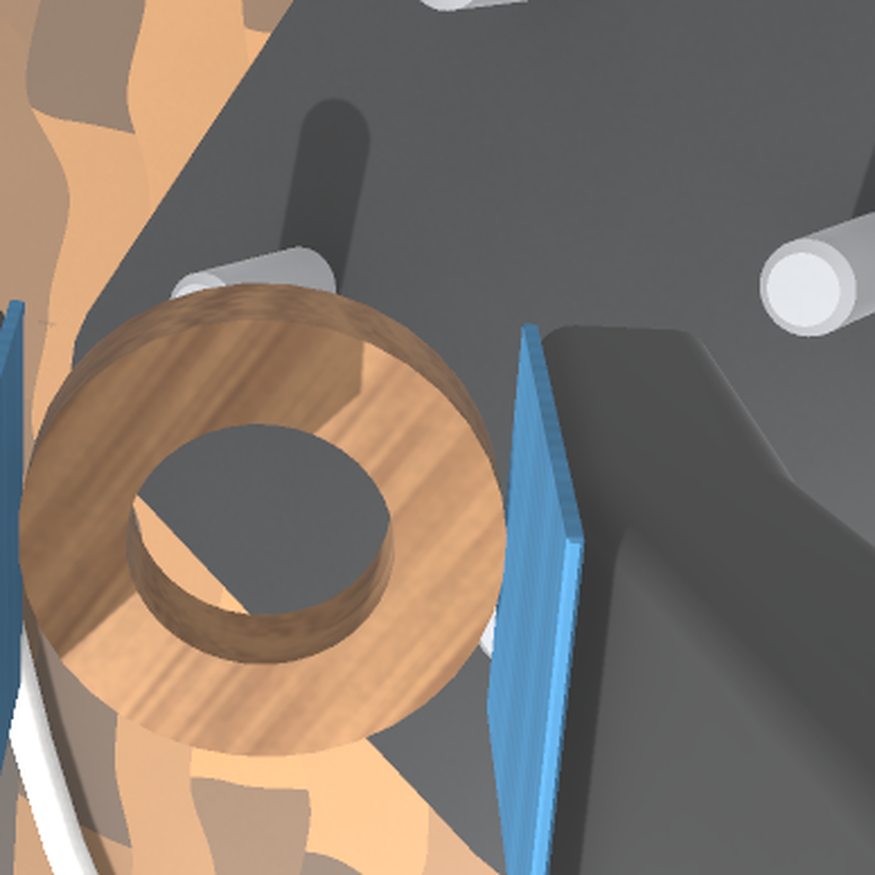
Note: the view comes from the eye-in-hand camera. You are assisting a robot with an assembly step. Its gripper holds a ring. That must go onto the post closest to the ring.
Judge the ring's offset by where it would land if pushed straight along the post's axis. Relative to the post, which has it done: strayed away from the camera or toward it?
away
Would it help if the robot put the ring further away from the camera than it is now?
No
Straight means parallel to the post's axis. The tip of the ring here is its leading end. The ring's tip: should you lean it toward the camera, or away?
toward
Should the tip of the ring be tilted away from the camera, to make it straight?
No
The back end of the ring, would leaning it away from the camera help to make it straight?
Yes
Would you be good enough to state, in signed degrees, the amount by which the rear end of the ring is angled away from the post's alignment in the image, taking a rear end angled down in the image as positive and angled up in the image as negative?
+23°
